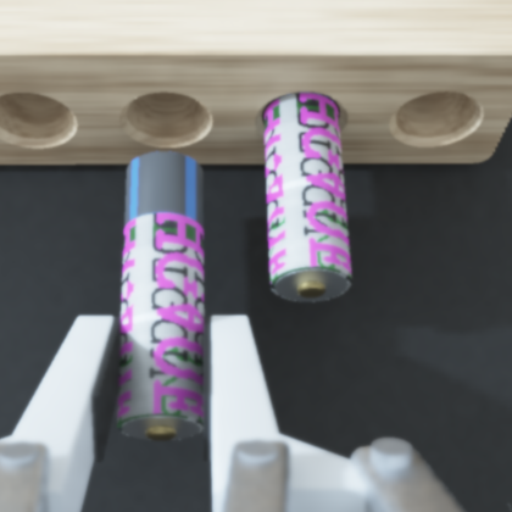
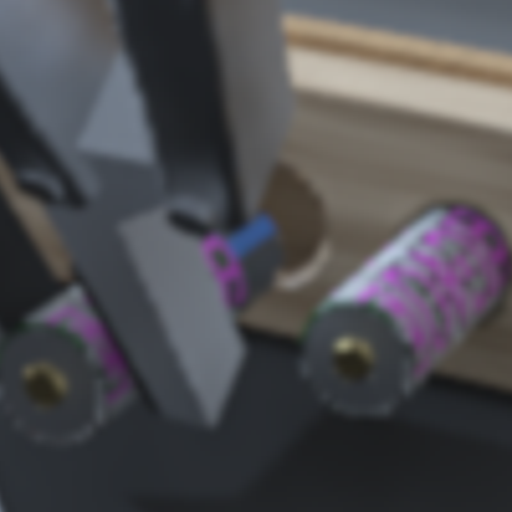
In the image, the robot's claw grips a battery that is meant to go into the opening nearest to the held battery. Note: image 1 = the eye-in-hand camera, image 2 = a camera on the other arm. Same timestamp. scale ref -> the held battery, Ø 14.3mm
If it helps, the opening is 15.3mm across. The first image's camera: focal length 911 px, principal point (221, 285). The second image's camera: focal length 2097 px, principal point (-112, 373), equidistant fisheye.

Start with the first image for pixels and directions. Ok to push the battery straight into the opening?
Yes. It's lined up and straight, so slide it straight in.
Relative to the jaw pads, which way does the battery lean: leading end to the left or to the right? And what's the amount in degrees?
left, 0.2 deg
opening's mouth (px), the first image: (166, 121)
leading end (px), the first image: (164, 171)
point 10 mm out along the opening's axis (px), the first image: (165, 164)
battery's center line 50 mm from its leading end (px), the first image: (161, 429)
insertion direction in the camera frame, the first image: [-0.01, -0.90, 0.44]
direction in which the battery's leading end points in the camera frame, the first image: [-0.01, -0.90, 0.44]
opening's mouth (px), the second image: (268, 223)
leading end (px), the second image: (233, 249)
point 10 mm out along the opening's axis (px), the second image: (238, 245)
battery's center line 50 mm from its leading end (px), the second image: (47, 384)
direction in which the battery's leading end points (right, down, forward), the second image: [0.54, -0.34, 0.77]
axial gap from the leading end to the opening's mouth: 11.5 mm
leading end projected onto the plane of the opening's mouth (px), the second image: (268, 224)
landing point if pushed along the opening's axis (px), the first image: (165, 121)
